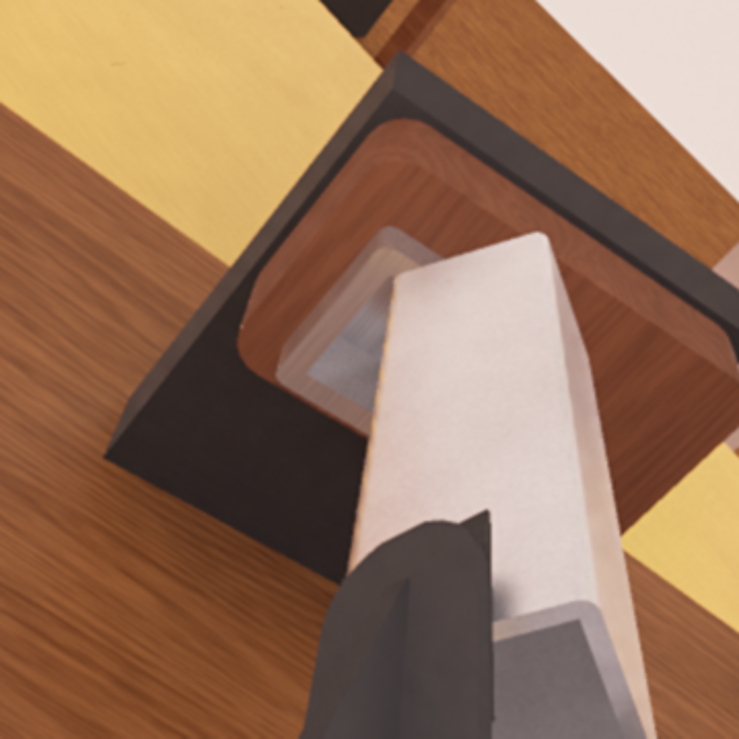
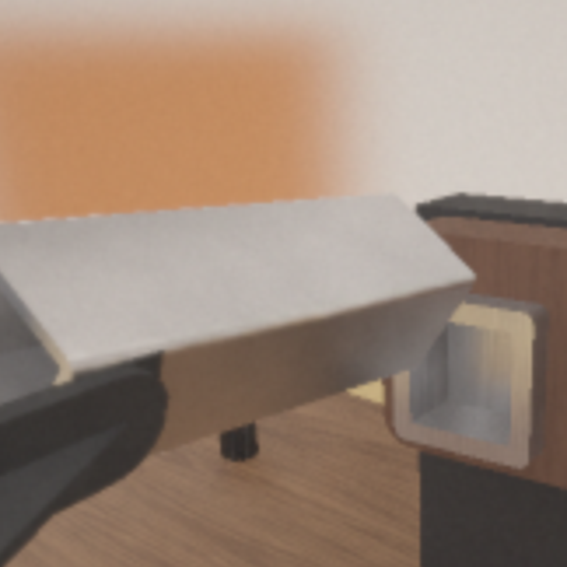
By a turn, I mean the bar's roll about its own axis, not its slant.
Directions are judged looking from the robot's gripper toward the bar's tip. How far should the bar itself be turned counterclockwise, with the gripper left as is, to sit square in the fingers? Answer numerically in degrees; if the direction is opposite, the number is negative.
14
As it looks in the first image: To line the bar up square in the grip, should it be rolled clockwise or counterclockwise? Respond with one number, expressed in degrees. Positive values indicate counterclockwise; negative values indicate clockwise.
14
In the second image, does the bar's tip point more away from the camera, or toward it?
away
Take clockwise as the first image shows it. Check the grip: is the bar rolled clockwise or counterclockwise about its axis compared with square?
clockwise
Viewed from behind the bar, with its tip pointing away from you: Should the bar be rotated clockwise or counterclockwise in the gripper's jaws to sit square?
counterclockwise
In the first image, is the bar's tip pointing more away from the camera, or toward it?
away
